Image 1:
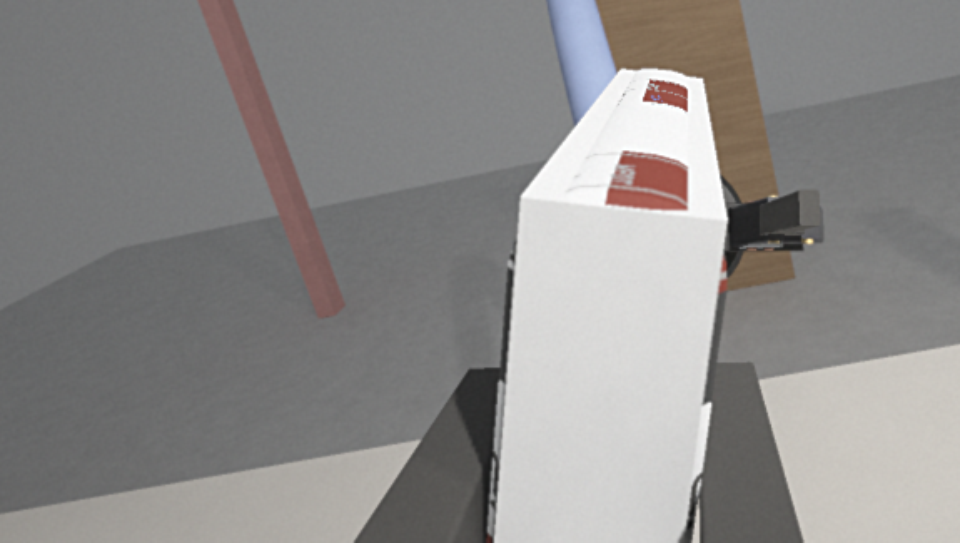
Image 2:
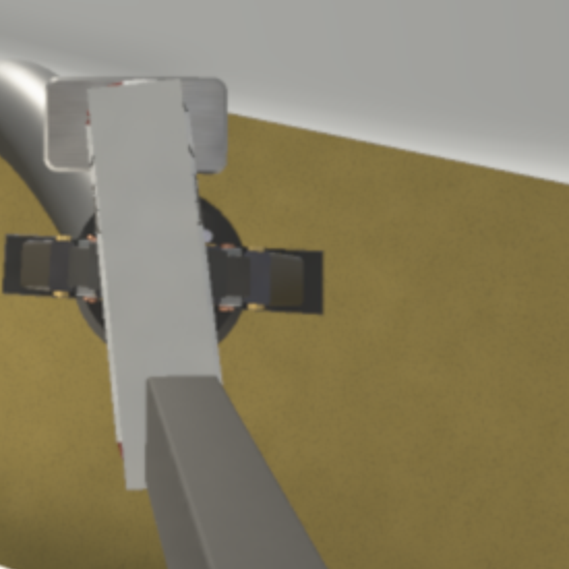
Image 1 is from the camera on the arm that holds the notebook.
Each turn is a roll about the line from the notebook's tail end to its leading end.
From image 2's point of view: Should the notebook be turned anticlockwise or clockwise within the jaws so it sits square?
clockwise
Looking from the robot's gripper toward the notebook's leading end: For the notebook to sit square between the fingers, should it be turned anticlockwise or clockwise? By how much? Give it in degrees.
8° anticlockwise
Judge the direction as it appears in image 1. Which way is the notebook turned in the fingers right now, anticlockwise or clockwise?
clockwise
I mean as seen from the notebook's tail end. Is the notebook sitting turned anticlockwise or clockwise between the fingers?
clockwise
